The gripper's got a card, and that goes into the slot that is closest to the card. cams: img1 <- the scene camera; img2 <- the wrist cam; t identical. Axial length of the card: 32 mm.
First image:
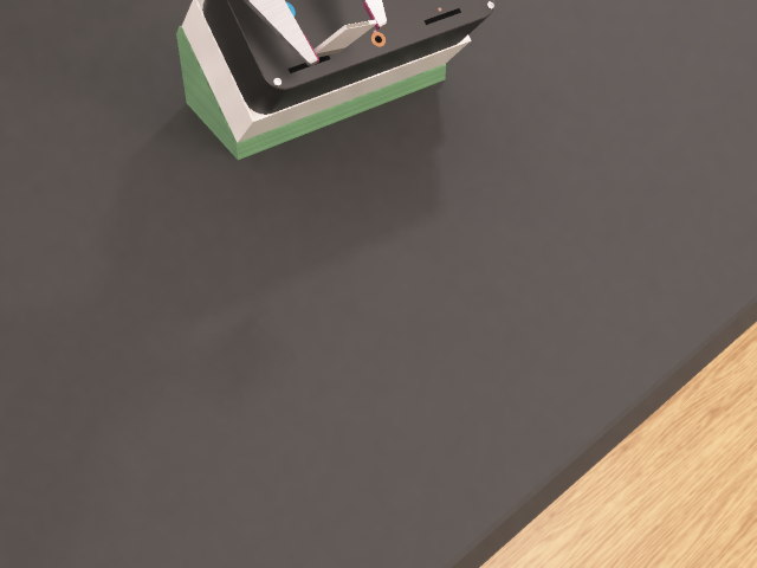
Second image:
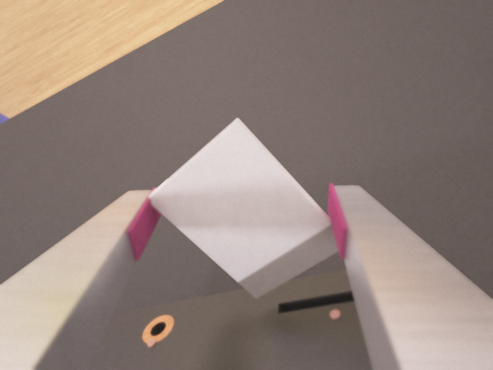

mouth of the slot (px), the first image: (309, 63)
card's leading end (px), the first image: (322, 54)
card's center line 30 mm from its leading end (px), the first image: (359, 26)
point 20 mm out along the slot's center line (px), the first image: (321, 48)
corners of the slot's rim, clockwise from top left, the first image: (287, 68), (328, 54), (330, 59), (290, 73)
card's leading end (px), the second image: (300, 270)
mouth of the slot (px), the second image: (333, 299)
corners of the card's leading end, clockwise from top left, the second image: (257, 292), (349, 238), (350, 245), (256, 299)
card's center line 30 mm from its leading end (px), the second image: (196, 168)
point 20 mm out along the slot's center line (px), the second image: (306, 224)
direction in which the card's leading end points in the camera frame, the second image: [0.67, 0.69, 0.27]
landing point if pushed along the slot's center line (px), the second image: (312, 302)
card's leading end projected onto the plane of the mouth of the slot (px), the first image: (316, 61)
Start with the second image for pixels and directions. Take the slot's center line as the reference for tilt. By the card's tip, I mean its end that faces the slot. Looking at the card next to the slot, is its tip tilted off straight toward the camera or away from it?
Its tip is tilted off toward the camera.
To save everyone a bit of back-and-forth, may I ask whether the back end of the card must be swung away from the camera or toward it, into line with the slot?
Toward
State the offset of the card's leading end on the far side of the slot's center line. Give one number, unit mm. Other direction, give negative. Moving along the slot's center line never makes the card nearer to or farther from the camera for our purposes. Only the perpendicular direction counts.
1
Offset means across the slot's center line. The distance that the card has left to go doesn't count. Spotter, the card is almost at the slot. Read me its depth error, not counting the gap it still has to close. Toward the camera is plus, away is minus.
-1 mm
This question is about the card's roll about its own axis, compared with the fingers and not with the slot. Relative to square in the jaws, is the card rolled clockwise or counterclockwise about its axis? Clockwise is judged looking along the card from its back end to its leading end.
clockwise
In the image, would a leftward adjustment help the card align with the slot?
No
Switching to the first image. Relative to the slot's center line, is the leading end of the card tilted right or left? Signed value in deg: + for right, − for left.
-19.4
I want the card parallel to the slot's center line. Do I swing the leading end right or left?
right
